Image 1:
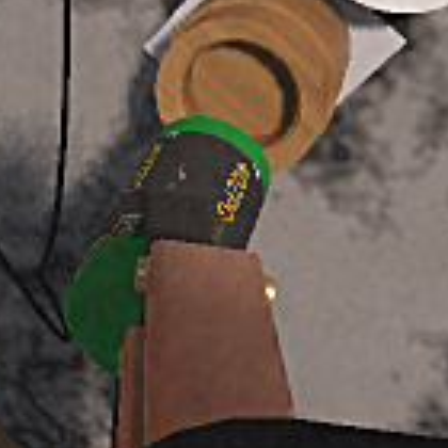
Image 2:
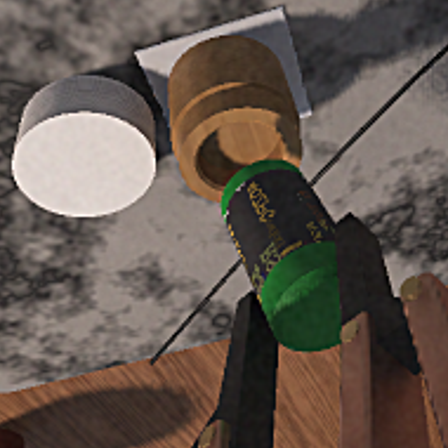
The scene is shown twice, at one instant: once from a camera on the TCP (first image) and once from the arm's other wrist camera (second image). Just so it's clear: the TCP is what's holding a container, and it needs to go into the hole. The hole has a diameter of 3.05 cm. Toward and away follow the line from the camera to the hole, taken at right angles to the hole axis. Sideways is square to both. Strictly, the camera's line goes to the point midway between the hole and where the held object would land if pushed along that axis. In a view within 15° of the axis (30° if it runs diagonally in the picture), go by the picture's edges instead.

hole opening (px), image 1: (236, 99)
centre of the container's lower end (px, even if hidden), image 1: (213, 161)
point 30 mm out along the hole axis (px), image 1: (206, 148)
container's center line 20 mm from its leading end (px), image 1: (186, 217)
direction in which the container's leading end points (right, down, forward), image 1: [0.34, -0.47, 0.81]
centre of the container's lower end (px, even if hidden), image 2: (262, 193)
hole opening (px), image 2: (242, 158)
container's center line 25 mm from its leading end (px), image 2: (288, 242)
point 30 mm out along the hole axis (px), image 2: (254, 219)
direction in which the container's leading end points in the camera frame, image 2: [-0.36, -0.42, 0.83]
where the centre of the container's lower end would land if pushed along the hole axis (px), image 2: (251, 146)
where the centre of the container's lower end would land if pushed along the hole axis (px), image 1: (236, 121)

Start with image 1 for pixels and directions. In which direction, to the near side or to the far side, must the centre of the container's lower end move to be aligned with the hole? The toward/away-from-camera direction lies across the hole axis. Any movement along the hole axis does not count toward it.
near side

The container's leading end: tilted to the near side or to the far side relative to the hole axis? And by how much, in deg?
near side, 11 degrees

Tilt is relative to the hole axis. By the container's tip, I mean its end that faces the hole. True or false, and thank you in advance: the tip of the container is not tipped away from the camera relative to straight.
True
